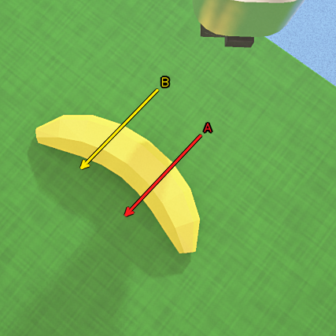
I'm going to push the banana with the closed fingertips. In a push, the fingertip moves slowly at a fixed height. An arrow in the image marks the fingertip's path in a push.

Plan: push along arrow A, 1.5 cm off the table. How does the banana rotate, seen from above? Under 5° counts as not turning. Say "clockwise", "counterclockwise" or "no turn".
clockwise
